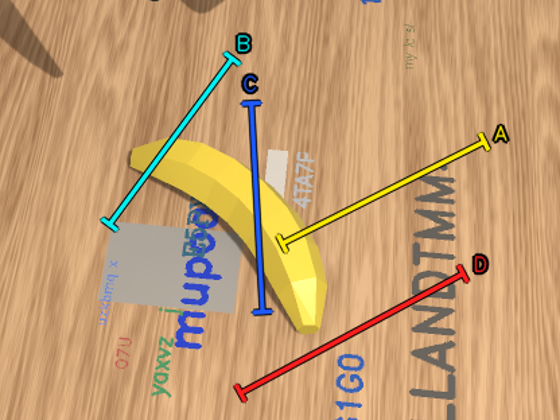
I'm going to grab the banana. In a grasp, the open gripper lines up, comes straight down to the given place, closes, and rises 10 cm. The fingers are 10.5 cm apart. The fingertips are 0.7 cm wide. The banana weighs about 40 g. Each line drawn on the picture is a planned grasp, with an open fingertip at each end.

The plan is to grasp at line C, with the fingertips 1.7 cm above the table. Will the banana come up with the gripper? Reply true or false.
false
